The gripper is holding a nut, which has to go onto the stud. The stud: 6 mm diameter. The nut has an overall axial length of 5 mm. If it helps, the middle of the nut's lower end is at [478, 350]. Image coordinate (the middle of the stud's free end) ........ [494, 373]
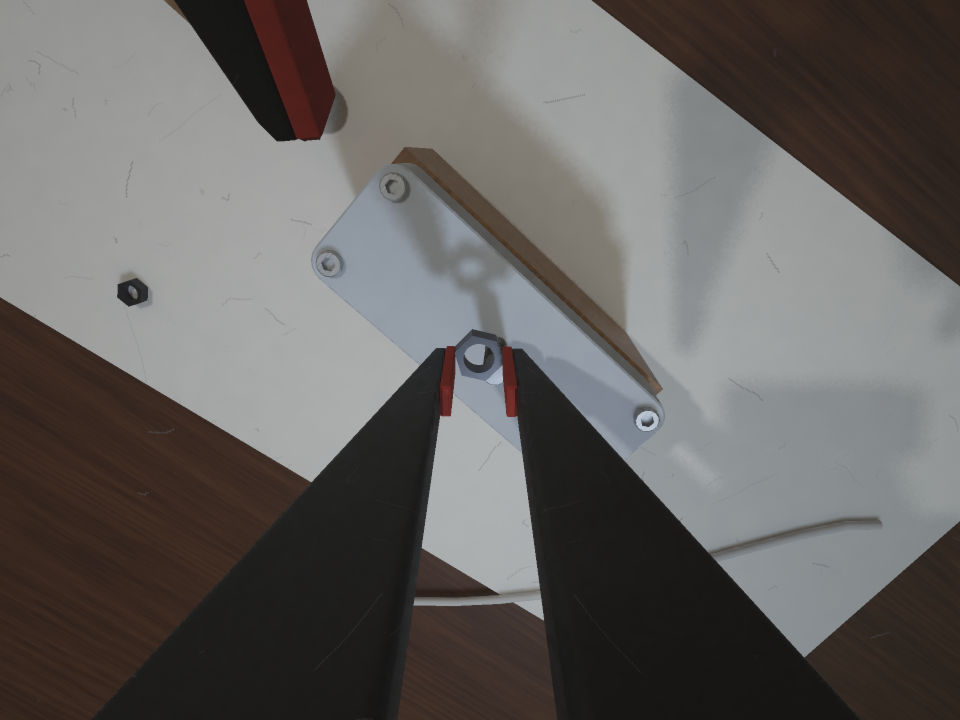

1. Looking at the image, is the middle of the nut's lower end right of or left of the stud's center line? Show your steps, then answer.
Leading end at [478, 350], stud at [494, 373]
Gap along the axis ≈ 0.4 mm
Pushed straight on, it lands at [479, 350]
Its miss has a component of 18.1 px left
Scale that way ≈ 4.35 px/mm
Offset = 18.1 / 4.35 = 4.2 mm
=> left
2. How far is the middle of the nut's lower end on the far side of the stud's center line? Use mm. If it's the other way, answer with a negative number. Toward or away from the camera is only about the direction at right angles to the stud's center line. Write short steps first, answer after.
Leading end at [478, 350], stud at [494, 373]
Gap along the axis ≈ 0.4 mm
Pushed straight on, it lands at [479, 350]
Its miss has a component of 21.4 px toward the camera
Scale that way ≈ 4.11 px/mm
Offset = 21.4 / 4.11 = 5.2 mm
=> -5.2
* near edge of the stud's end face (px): [495, 361]
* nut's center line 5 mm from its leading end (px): [478, 358]
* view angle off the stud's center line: 20 degrees
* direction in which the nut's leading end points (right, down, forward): [0.01, -0.35, 0.94]
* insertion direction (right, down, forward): [0.06, -0.32, 0.95]
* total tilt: 3 degrees
